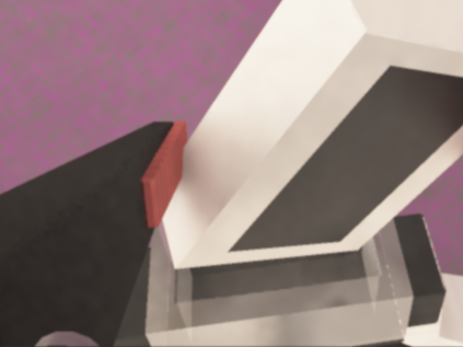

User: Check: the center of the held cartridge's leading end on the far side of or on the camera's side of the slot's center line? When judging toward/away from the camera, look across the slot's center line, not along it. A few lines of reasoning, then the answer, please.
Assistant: Leading end at (263,222), slot at (276,252)
Gap along the axis ≈ 16.6 mm
Pushed straight in, it lands at (268,262)
Its miss has a component of 8.8 px towards the camera
Scale that way ≈ 3.83 px/mm
Offset = 8.8 / 3.83 = 2.3 mm
Answer: Camera's side

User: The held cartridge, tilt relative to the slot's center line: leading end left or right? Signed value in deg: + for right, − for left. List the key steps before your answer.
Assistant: Leading end at (263,222)
50 mm back along its center line: (402,65)
If it were straight, that would be at (239,43)
The difference has a component of 162.4 px right
At about 6.11 px/mm, that's 162.4 / 6.11 = 26.6 mm
Its tail end leans asin(26.6 / 50) = 32° that way, so its leading end points left
Answer: -32

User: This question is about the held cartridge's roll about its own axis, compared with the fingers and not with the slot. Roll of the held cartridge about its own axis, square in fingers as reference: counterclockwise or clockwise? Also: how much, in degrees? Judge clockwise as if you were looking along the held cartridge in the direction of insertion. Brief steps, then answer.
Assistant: Across its leading end, its midline runs from (251,189) to (275,259)
Square in the fingers, that would run from (266,191) to (259,257)
So it's rolled about 25° counterclockwise
Answer: 25° counterclockwise

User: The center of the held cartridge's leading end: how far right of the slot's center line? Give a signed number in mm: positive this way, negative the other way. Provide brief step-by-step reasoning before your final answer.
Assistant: Leading end at (263,222), slot at (276,252)
Gap along the axis ≈ 16.6 mm
Pushed straight in, it lands at (268,262)
Its miss has a component of 9.2 px left
Scale that way ≈ 4.32 px/mm
Offset = 9.2 / 4.32 = 2.1 mm
Answer: -2.1

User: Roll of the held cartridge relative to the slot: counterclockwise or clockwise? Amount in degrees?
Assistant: 16° counterclockwise

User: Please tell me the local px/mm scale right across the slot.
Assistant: 4.3

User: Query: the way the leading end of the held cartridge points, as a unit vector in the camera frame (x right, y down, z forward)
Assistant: [-0.53, 0.65, 0.55]

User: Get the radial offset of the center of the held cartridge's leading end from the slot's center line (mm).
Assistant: 3.1
